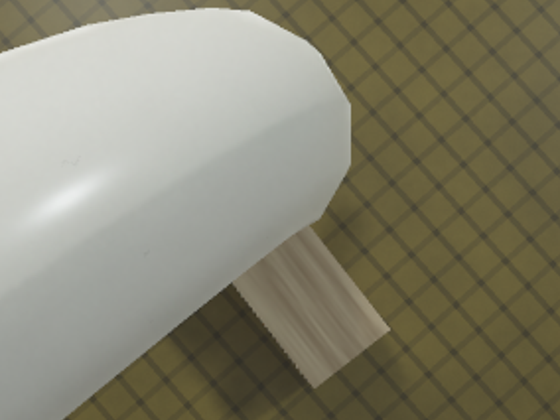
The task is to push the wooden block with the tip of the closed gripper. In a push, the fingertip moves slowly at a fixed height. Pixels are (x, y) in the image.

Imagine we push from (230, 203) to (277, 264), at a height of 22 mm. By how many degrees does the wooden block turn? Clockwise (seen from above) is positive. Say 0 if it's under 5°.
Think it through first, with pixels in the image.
In the image, it goes mostly down.
The center of mass is at (305, 302).
The push's line passes through the center of mass.
Pushing down, through the center of mass, slides it with almost no turn.
Answer: 0
